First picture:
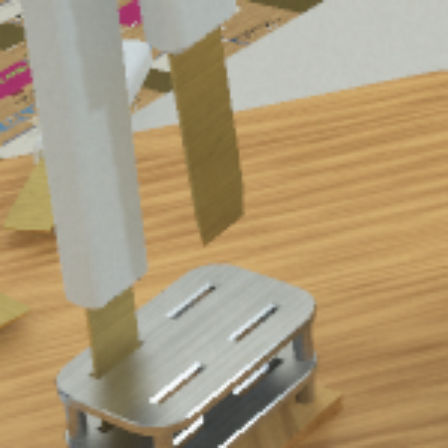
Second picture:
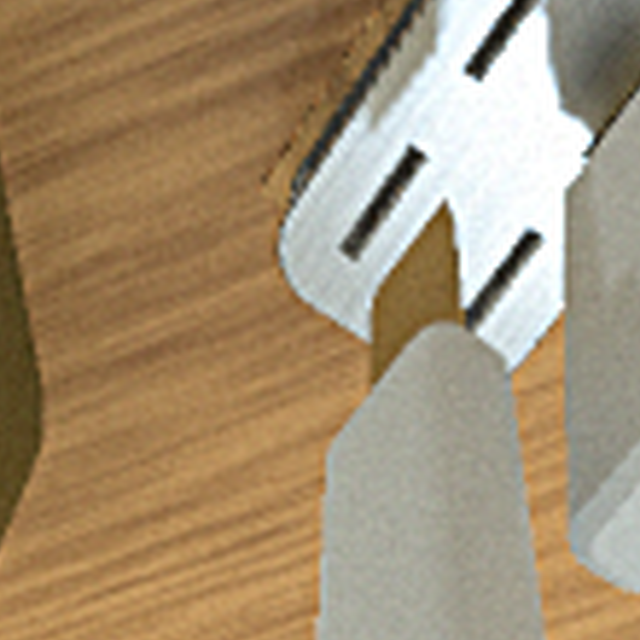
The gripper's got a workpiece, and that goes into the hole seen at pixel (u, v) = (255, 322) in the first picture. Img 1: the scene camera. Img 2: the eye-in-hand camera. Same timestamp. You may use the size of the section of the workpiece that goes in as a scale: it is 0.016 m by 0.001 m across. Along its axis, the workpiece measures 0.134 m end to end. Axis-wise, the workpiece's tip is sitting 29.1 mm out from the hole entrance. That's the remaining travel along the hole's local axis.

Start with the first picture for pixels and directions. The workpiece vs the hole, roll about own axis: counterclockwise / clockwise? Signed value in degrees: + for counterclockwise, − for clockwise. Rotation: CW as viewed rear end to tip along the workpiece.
-2
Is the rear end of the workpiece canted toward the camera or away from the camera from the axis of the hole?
Toward
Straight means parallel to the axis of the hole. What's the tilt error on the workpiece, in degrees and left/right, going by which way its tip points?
4° right
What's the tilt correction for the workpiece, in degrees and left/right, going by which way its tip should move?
4° left
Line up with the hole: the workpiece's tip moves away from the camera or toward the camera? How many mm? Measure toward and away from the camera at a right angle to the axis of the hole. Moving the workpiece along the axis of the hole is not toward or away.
5.6 mm away
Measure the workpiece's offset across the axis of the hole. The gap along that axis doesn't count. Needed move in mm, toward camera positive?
-5.6 mm
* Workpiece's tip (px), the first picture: (223, 230)
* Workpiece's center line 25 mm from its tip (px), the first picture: (208, 132)
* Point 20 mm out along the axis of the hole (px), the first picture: (250, 249)
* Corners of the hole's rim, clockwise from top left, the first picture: (231, 337), (272, 304), (278, 306), (237, 340)
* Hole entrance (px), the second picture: (382, 203)
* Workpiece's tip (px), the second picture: (410, 245)
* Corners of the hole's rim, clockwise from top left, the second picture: (411, 150), (423, 158), (354, 255), (343, 248)
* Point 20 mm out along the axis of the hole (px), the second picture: (373, 263)
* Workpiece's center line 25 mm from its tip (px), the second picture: (413, 325)
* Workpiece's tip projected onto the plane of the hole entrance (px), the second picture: (421, 160)
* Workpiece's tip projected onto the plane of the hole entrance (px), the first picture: (232, 337)
